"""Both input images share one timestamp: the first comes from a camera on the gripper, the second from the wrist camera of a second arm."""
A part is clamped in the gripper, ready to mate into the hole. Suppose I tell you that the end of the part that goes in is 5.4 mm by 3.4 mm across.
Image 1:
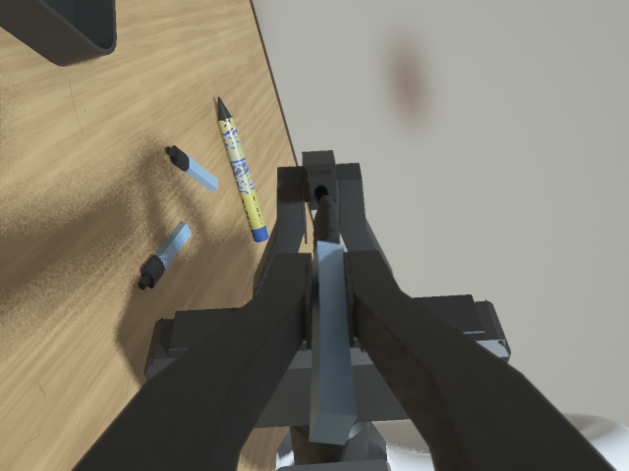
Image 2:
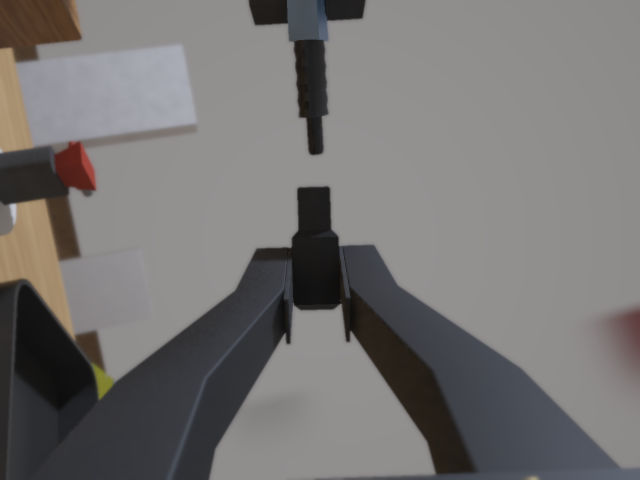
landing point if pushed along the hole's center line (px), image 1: [323, 192]
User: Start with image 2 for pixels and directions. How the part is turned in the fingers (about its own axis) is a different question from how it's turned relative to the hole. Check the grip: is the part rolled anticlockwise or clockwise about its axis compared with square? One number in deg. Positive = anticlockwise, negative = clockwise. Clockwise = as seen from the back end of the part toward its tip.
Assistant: -14
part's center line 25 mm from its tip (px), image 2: [308, 35]
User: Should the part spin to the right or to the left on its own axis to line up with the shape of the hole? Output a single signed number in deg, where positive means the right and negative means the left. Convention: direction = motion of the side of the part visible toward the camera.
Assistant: 14
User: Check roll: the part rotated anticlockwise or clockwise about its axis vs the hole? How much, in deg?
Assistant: clockwise, 14°
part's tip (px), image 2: [316, 153]
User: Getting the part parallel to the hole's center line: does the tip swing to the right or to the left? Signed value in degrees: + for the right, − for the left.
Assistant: -2
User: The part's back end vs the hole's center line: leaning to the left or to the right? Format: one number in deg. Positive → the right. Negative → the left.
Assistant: -2
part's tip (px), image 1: [325, 201]
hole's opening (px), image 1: [321, 195]
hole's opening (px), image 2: [313, 187]
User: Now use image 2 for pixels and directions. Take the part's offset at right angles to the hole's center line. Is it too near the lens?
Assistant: No
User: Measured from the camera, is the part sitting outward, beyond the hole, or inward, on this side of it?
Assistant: Outward
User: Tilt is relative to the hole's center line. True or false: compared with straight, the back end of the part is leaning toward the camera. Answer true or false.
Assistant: true
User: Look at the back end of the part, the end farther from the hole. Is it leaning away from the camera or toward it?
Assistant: Toward it
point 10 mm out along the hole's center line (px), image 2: [312, 142]
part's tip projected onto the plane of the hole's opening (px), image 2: [317, 187]
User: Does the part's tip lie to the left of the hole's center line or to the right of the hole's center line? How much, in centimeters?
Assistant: right, 0.1 cm
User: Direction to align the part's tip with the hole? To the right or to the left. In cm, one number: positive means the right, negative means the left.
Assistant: -0.1
